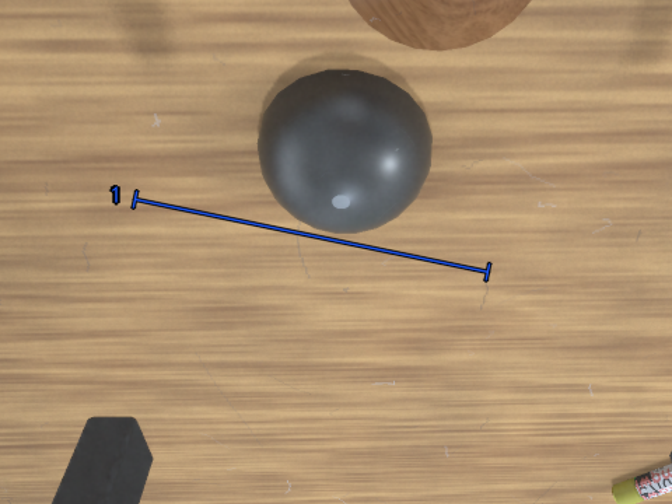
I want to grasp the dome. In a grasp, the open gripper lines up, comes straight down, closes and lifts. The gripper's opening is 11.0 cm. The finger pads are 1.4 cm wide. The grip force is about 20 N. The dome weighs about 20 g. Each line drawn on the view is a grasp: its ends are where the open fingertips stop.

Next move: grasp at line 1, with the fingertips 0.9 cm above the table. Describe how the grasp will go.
A finger catches its edge, and pushes it aside.
